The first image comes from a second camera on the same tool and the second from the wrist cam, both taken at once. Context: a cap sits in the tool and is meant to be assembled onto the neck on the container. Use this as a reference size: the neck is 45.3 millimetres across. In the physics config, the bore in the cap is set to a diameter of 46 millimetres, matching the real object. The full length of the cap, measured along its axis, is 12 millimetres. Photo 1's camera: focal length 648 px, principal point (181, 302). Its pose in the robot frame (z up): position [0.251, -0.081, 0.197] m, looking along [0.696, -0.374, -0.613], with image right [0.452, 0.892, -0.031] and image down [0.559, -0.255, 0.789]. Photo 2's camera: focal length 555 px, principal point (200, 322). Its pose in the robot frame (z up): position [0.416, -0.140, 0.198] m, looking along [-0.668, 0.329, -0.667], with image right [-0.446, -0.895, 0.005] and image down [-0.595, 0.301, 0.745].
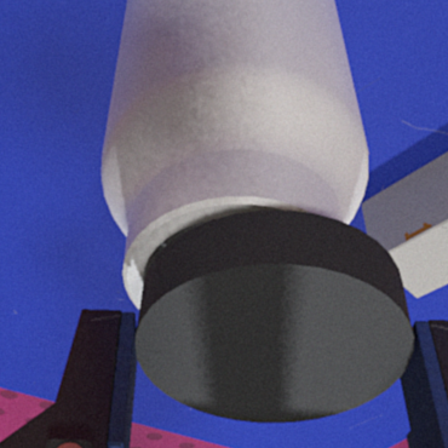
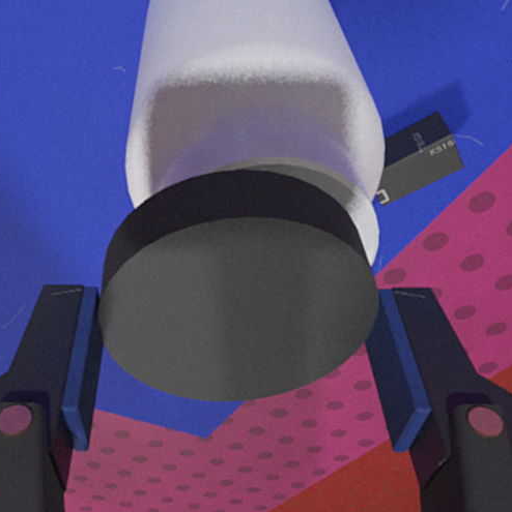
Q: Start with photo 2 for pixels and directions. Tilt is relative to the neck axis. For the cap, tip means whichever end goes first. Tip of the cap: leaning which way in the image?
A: Left

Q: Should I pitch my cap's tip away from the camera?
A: Yes.

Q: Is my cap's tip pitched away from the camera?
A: No.
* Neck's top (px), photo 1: (235, 283)
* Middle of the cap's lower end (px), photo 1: (269, 303)
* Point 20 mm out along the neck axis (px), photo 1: (237, 368)
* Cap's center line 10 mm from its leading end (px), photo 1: (270, 345)
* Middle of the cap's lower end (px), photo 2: (232, 278)
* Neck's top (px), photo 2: (263, 259)
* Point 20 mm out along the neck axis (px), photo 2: (273, 334)
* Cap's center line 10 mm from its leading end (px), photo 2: (237, 316)
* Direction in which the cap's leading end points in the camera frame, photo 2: [-0.04, -0.76, 0.65]
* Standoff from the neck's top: 5.2 mm
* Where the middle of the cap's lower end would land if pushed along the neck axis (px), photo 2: (231, 260)
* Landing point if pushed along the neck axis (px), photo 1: (268, 283)

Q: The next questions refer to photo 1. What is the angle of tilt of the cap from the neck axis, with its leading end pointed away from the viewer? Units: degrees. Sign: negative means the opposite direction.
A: +1
